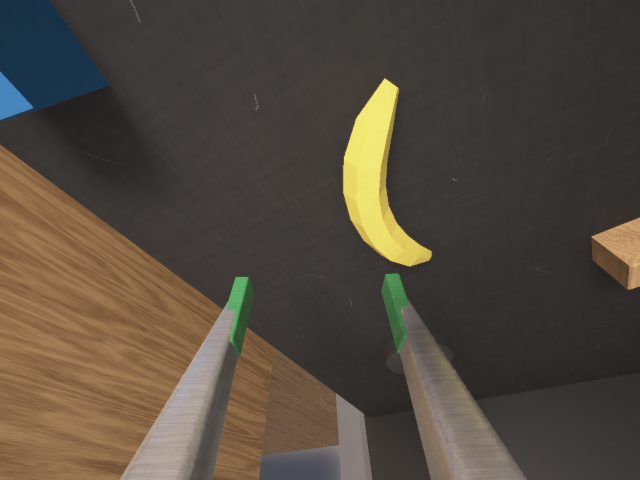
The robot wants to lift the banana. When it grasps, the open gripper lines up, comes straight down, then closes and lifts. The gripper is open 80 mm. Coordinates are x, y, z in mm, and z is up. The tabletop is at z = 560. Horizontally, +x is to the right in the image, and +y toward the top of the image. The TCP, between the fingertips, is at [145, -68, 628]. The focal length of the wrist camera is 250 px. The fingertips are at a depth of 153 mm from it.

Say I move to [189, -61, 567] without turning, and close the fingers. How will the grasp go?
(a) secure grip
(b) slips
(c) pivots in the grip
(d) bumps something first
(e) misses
a

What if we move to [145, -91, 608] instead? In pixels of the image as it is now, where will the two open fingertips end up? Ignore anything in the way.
[263, 283] and [373, 281]

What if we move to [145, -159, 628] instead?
[270, 354] and [365, 351]
